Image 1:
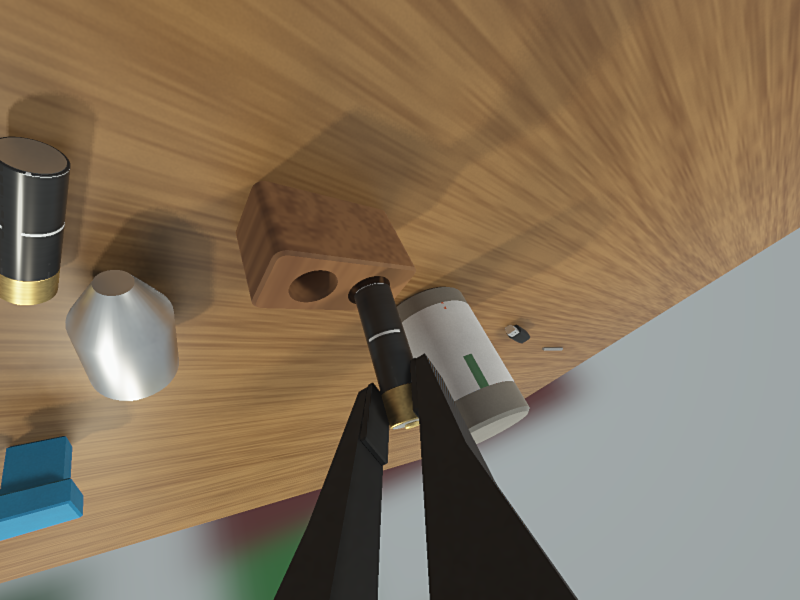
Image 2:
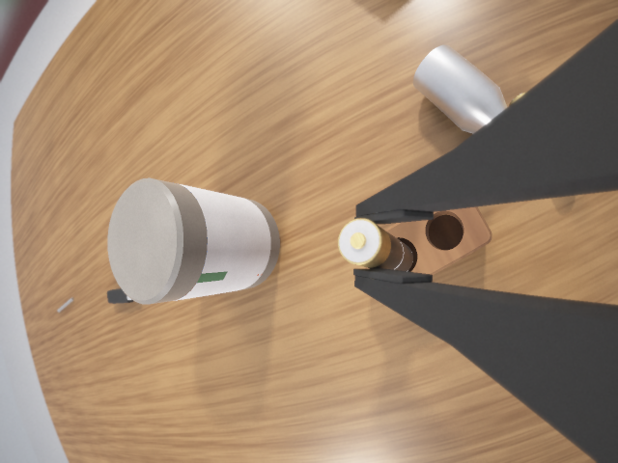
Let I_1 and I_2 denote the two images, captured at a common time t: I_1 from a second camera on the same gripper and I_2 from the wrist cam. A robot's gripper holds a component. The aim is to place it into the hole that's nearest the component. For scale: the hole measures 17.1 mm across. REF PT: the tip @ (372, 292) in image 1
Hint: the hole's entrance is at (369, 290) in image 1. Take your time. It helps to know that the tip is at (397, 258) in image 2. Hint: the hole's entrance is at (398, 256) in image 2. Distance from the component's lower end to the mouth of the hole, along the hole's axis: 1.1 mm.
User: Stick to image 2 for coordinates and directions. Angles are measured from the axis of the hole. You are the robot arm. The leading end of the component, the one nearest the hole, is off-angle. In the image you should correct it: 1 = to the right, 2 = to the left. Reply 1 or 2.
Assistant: 2
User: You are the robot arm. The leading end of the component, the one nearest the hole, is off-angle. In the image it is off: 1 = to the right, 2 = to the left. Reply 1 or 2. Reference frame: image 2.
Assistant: 1
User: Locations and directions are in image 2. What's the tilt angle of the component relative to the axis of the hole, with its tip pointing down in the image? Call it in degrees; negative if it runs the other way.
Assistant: 8
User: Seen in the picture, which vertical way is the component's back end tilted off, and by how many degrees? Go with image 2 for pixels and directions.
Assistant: Up, 8°
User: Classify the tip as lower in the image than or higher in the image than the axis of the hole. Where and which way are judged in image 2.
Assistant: lower
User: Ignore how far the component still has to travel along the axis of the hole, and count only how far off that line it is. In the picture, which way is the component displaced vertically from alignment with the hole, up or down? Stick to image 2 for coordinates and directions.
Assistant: Down
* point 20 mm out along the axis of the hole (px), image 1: (388, 333)
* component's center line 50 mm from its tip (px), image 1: (411, 422)
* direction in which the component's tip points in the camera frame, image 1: [-0.29, -0.87, 0.40]
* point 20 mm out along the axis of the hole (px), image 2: (389, 258)
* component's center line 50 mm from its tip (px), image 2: (358, 241)
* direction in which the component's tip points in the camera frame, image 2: [0.47, 0.18, 0.86]
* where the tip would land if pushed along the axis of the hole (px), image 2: (398, 258)
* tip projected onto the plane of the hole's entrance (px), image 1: (371, 289)
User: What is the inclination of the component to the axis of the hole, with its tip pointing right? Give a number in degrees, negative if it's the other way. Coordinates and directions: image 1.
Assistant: 6
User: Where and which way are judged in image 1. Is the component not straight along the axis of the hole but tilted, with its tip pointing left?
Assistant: no
